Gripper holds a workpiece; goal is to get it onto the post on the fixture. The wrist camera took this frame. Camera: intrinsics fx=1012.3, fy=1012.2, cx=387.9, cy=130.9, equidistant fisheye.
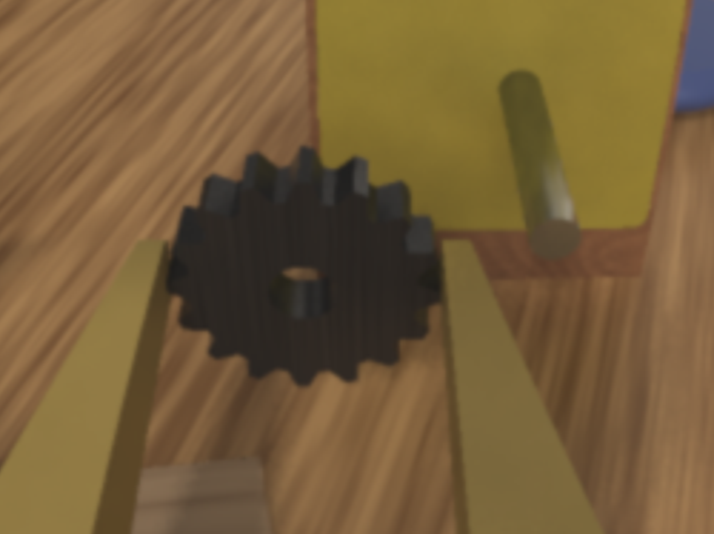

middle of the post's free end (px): (555, 239)
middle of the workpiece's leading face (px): (305, 255)
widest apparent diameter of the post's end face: 53 px
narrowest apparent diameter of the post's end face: 40 px
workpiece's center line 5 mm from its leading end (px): (304, 275)
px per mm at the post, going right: 5.7
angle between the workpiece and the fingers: 1°
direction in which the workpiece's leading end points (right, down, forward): [-0.02, -0.55, 0.83]
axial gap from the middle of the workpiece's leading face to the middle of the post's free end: 3.1 mm
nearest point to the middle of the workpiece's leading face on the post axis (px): (558, 250)
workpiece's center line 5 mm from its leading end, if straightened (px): (304, 275)
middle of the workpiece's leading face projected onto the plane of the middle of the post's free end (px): (306, 244)
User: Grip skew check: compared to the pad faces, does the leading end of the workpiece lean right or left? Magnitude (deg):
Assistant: 0°
